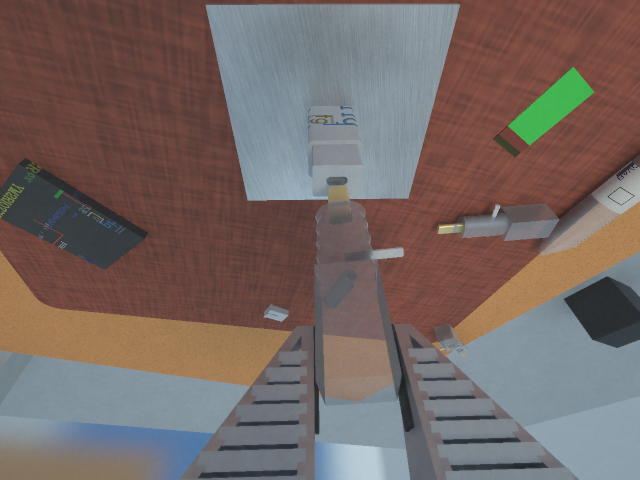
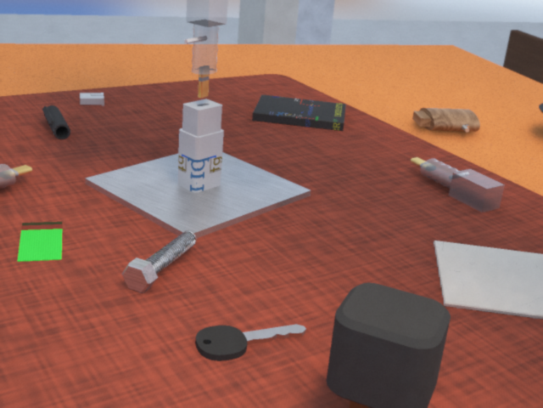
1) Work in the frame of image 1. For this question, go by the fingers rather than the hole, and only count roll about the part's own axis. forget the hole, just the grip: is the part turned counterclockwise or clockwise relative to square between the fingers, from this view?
counterclockwise

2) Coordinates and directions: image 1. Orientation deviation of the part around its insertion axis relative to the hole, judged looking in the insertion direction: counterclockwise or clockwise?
counterclockwise

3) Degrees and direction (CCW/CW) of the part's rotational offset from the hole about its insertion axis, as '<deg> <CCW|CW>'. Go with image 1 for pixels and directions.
8 CCW
